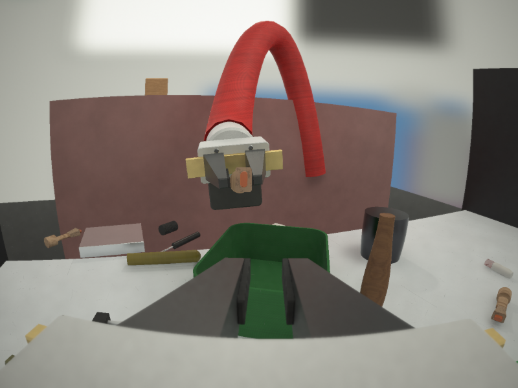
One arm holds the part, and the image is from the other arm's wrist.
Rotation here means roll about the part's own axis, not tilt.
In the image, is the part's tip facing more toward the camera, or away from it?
Toward
